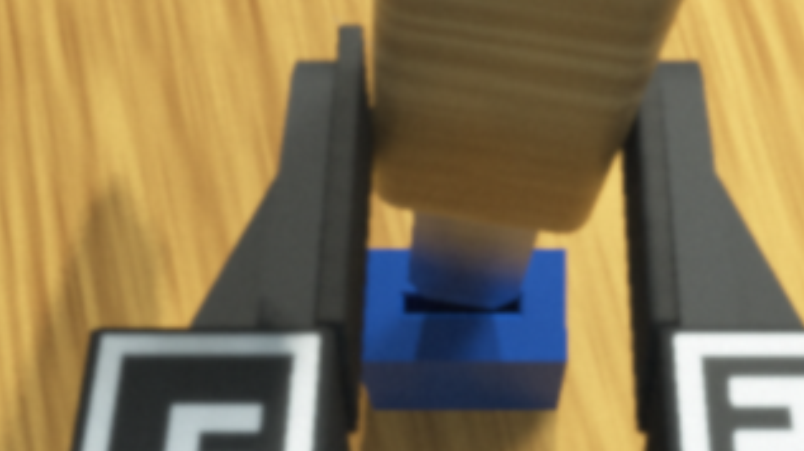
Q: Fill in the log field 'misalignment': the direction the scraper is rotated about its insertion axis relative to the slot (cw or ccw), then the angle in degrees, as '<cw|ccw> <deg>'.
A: cw 8.2

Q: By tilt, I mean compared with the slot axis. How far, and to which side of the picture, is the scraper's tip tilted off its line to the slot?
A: 4.0° to the left

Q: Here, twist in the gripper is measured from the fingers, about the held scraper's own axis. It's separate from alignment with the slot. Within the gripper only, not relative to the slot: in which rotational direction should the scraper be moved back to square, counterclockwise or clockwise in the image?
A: Counterclockwise

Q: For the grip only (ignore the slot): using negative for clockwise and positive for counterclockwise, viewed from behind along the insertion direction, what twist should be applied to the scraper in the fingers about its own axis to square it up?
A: 8.2°

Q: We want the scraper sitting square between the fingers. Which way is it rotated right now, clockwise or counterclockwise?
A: Right now it's rotated clockwise, by 8.2°.
